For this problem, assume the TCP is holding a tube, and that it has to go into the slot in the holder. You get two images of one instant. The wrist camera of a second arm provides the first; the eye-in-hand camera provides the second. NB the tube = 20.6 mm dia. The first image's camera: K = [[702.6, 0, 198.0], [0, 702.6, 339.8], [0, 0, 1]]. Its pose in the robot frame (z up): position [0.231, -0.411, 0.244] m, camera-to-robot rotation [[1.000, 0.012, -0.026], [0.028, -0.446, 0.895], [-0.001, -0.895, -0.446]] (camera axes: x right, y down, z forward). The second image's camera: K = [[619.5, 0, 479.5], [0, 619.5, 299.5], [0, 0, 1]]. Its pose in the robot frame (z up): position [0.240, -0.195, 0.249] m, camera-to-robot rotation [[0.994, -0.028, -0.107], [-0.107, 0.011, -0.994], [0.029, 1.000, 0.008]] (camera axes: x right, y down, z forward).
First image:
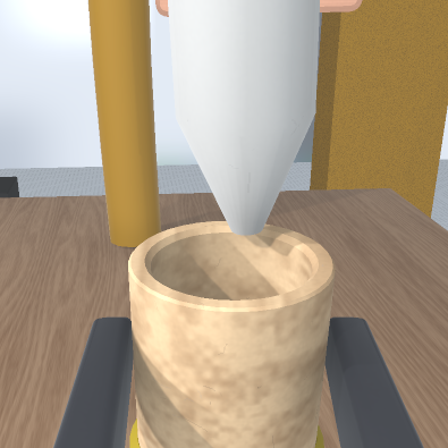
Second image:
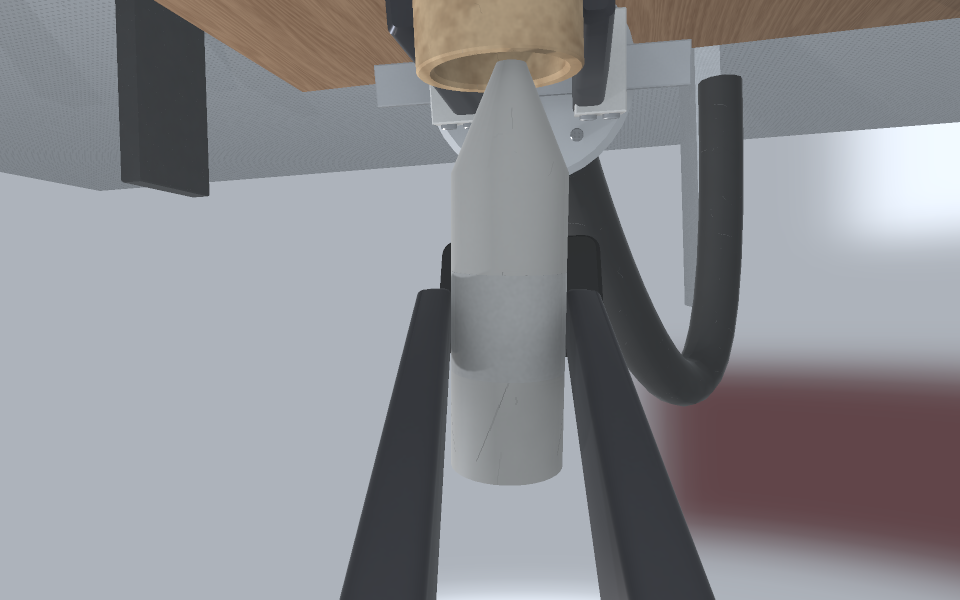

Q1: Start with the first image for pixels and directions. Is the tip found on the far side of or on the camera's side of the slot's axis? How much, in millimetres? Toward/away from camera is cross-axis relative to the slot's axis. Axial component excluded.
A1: Far side, 9.5 mm

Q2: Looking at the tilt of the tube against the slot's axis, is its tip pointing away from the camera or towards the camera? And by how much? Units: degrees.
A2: Away, 1°

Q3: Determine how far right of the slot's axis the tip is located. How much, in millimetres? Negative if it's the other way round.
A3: 2.3

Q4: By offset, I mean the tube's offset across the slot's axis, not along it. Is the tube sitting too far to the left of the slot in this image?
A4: No
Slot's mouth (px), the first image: (231, 259)
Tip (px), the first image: (246, 228)
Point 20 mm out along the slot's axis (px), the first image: (234, 124)
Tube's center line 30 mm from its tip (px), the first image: (243, 28)
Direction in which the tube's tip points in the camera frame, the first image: [0.05, 0.84, 0.54]
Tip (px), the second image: (511, 63)
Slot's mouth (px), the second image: (499, 72)
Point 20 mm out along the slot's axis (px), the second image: (503, 181)
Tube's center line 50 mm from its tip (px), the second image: (507, 350)
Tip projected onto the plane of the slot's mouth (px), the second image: (510, 57)
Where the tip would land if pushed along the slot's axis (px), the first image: (246, 234)
